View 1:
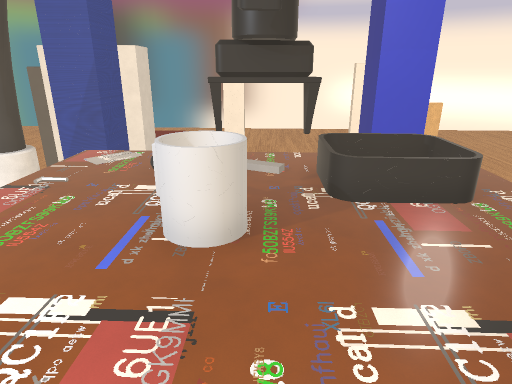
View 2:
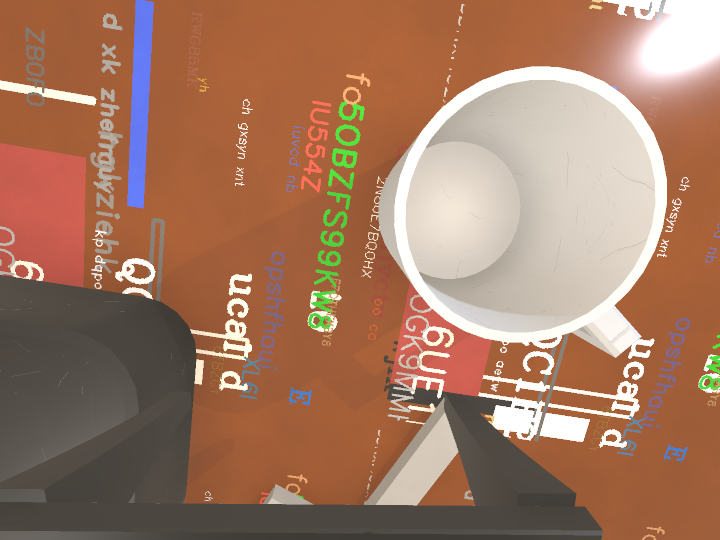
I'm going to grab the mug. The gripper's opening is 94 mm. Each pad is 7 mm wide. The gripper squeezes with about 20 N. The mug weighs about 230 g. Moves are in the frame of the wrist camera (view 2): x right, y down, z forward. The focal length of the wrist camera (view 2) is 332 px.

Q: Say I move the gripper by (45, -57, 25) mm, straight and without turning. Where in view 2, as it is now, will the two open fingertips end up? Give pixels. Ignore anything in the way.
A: (320, 249) and (530, 251)

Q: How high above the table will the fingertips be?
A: 46 mm

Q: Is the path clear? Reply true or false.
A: false

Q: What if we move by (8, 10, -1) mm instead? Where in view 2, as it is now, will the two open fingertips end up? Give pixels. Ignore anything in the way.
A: (210, 427) and (466, 429)

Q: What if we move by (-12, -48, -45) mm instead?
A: (41, 270) and (441, 273)

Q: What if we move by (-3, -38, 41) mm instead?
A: (227, 289) and (417, 291)

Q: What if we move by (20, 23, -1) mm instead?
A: (243, 462) and (498, 464)

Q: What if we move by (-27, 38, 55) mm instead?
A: (193, 429) and (368, 431)

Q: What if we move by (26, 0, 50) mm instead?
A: (289, 361) and (469, 363)

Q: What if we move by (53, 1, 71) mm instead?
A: (343, 353) and (504, 354)

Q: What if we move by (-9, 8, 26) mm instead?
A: (199, 394) and (408, 396)
